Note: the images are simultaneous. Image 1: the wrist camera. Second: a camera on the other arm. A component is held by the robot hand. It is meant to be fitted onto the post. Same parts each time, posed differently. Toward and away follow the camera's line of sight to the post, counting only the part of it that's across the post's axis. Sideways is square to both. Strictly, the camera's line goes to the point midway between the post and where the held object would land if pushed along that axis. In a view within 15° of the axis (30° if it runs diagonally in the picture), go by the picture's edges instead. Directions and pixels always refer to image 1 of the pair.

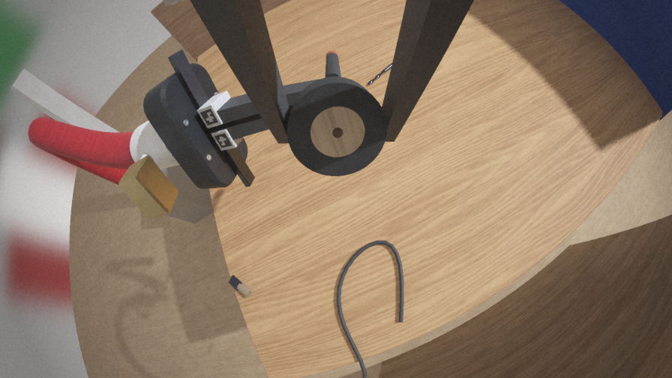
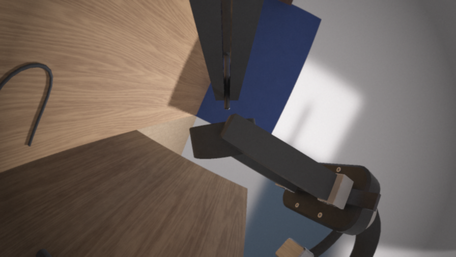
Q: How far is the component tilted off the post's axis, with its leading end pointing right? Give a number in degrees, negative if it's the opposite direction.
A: -4
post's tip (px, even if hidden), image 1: [334, 105]
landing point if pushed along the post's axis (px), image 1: [334, 111]

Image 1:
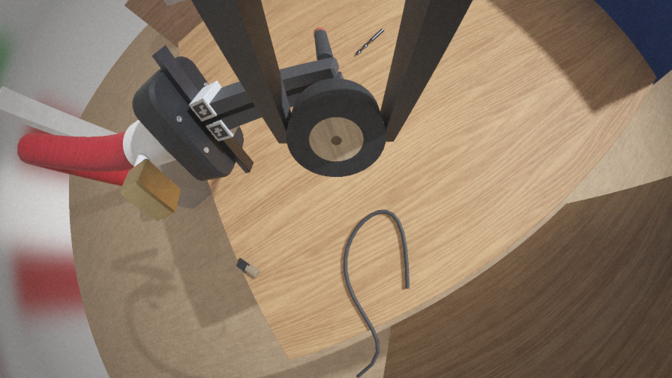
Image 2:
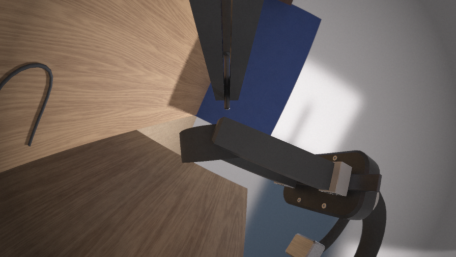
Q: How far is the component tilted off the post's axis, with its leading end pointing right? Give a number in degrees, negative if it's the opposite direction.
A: 5
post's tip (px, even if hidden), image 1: [331, 88]
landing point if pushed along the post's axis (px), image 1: [333, 104]

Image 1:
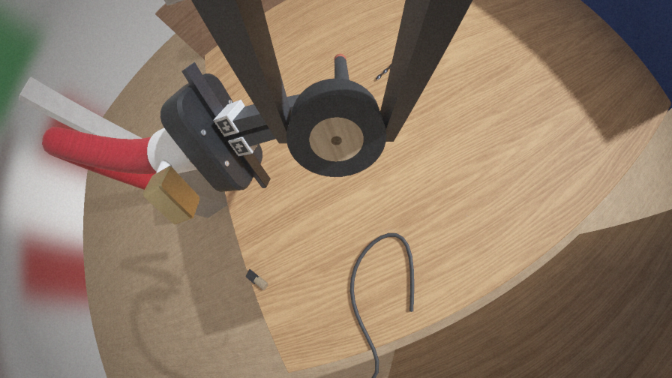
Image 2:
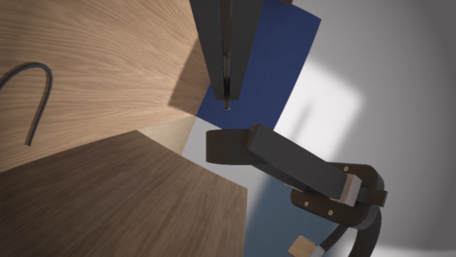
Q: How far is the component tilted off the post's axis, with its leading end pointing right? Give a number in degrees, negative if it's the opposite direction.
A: 0
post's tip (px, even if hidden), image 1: [344, 115]
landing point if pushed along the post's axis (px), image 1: [335, 105]

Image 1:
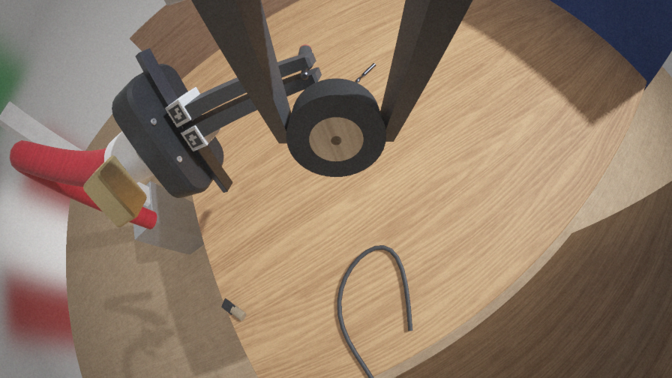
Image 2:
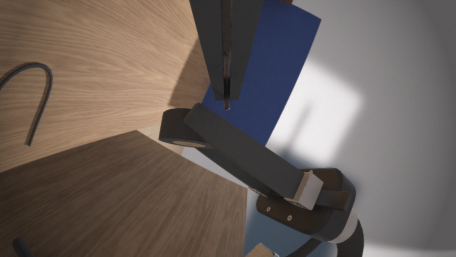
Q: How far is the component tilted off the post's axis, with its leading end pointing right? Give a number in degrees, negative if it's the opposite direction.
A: 7
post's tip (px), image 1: [304, 76]
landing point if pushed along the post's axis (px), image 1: [334, 115]

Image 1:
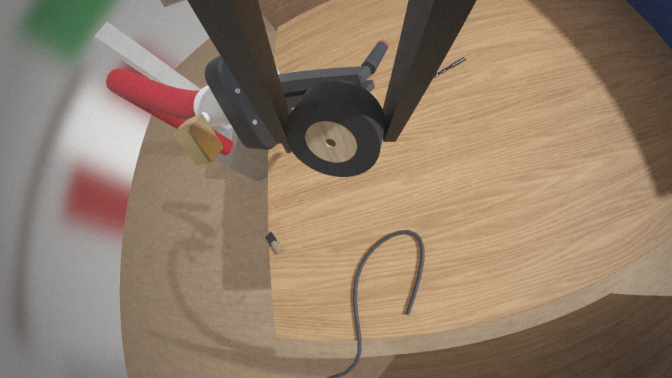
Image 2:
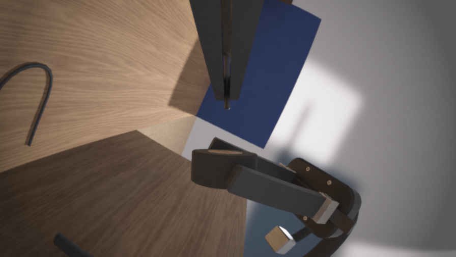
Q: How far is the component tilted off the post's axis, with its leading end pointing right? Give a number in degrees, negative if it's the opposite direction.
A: -4
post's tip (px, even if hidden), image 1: [353, 92]
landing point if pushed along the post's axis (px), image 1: [355, 94]
